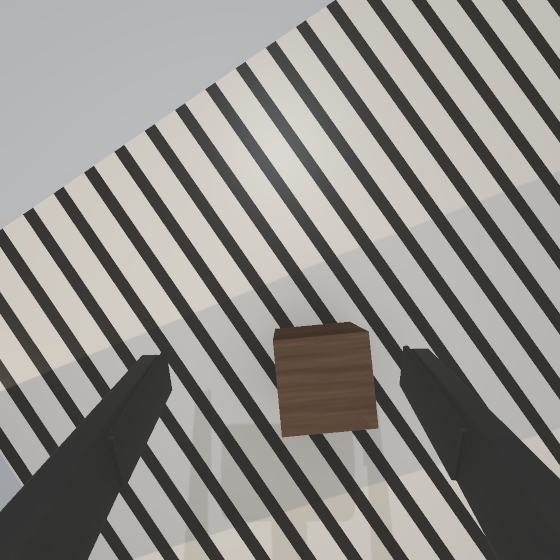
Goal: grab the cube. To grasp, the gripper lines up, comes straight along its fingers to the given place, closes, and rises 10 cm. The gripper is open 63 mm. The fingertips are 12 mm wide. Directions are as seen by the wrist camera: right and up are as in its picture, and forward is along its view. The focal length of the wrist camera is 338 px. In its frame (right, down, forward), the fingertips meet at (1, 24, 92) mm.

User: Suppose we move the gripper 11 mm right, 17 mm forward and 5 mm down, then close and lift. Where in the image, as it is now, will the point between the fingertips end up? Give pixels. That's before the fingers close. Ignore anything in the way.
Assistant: (319, 369)

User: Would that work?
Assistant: No.

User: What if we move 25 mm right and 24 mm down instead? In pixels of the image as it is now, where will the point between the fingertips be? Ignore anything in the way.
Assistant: (375, 457)

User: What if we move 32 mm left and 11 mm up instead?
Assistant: (168, 328)
